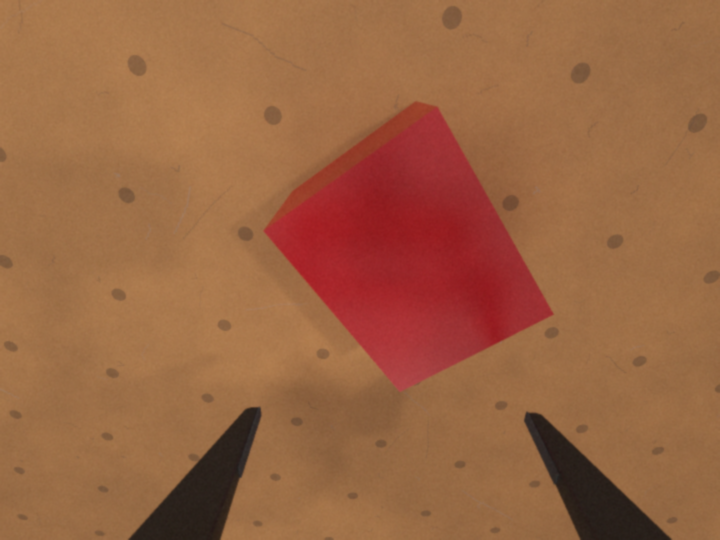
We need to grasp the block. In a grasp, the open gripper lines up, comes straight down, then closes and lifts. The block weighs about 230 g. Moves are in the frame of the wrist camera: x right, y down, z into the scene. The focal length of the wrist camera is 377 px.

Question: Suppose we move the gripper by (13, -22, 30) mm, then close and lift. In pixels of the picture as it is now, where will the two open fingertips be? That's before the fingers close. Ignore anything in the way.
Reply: (310, 331) and (523, 334)

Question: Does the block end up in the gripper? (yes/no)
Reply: no
